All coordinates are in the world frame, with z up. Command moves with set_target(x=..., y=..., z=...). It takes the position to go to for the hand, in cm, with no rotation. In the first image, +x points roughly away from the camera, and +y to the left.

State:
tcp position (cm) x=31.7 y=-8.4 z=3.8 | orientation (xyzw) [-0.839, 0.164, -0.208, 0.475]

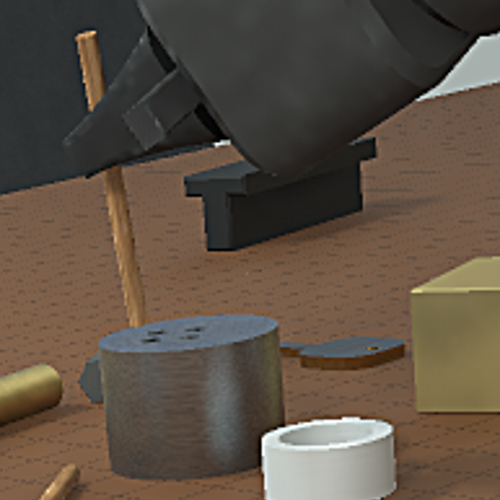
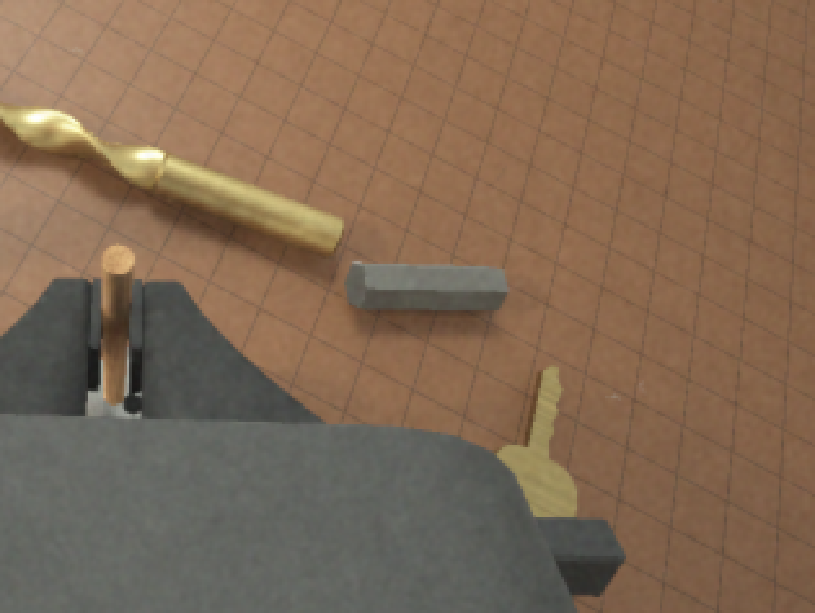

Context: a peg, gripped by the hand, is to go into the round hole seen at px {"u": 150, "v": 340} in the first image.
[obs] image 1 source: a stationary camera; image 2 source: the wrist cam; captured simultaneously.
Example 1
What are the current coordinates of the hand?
x=31.7 y=-8.4 z=3.8
